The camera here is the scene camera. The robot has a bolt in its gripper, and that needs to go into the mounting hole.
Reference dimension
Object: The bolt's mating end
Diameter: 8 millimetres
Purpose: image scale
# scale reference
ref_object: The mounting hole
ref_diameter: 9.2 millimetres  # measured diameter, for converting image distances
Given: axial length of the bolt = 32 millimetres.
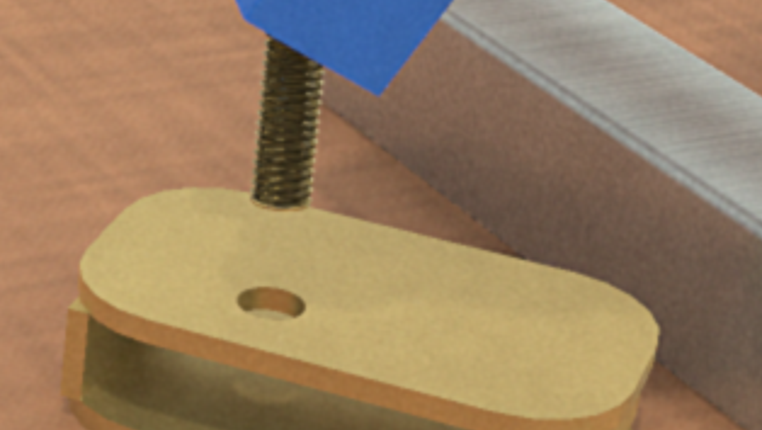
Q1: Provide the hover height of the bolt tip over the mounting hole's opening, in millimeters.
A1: 18.2

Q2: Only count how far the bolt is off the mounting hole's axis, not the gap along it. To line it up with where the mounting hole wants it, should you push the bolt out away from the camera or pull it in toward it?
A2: Push out

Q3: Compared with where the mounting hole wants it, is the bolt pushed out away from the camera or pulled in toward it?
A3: Pulled in

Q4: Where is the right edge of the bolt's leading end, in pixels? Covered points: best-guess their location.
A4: (310, 205)

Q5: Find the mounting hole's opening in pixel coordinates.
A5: (271, 303)

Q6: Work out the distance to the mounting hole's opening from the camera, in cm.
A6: 36.7 cm

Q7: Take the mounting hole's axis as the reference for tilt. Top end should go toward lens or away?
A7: toward

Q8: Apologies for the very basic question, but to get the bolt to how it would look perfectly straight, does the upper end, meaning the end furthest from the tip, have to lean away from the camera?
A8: No

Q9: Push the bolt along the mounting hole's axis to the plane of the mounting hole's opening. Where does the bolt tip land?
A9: (263, 327)

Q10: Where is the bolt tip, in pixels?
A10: (280, 202)

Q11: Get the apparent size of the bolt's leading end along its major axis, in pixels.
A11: 60

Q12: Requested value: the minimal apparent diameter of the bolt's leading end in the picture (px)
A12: 18

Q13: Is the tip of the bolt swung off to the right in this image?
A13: Yes.

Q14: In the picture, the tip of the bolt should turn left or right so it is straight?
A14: left

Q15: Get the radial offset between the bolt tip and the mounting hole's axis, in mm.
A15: 7.1

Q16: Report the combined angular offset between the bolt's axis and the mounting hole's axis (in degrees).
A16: 8
